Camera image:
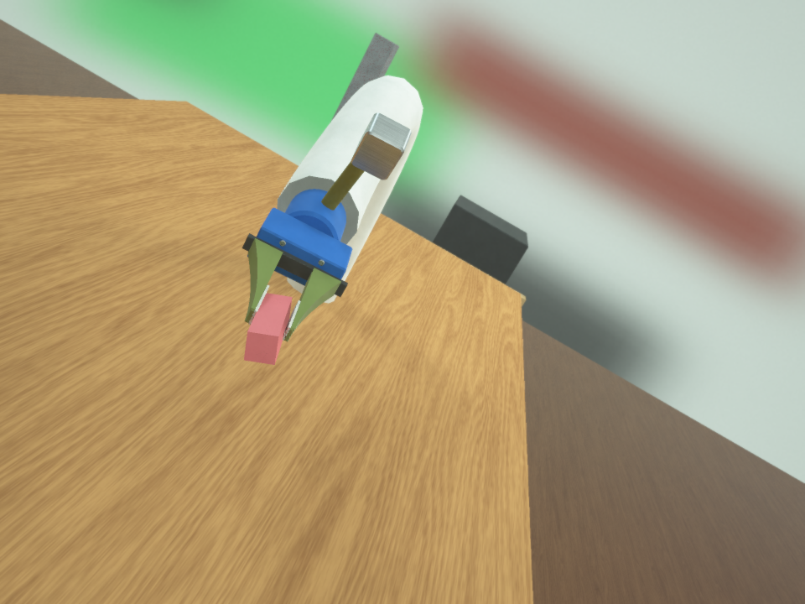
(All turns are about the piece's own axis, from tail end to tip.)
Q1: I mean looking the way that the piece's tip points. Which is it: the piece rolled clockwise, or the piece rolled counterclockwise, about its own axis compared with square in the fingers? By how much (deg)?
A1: 18.0° clockwise
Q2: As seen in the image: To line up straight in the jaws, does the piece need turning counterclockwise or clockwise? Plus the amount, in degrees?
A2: 18.0° clockwise
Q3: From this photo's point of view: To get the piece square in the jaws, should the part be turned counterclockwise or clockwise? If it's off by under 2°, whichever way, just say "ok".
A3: clockwise
